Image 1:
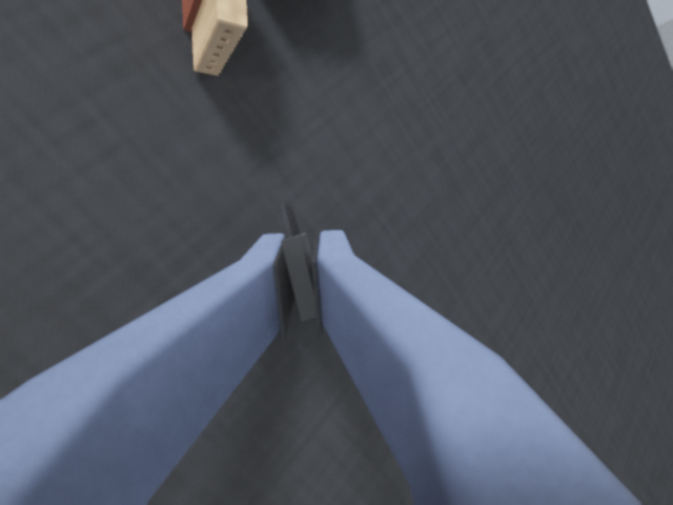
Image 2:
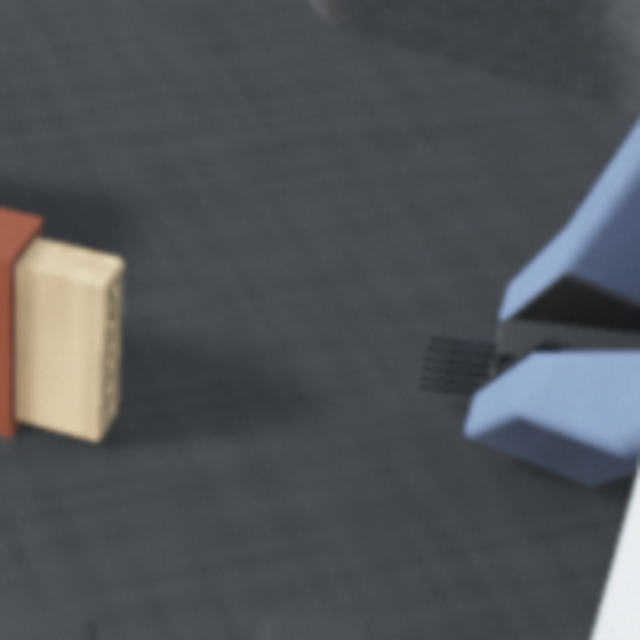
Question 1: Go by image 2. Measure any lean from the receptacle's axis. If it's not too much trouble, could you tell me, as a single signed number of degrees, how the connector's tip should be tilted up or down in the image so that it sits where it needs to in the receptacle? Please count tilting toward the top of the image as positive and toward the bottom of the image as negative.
+8°

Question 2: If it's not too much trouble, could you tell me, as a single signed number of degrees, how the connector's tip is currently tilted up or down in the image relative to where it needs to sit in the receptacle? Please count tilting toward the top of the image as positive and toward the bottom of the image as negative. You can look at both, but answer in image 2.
-8°

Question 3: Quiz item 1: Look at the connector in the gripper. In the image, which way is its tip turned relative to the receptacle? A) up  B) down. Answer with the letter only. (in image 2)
B

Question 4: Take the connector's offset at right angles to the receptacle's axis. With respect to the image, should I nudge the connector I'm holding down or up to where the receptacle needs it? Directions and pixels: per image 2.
down

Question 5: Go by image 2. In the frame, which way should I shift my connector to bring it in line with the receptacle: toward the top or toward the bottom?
bottom

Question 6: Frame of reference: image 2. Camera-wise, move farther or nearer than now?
Nearer

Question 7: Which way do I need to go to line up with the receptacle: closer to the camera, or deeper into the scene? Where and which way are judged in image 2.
Closer to the camera.

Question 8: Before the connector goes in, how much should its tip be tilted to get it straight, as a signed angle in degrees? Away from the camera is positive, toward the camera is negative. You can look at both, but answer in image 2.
+10°

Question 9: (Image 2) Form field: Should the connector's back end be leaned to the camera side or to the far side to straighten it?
The back end should be leaned 10° to the camera side.
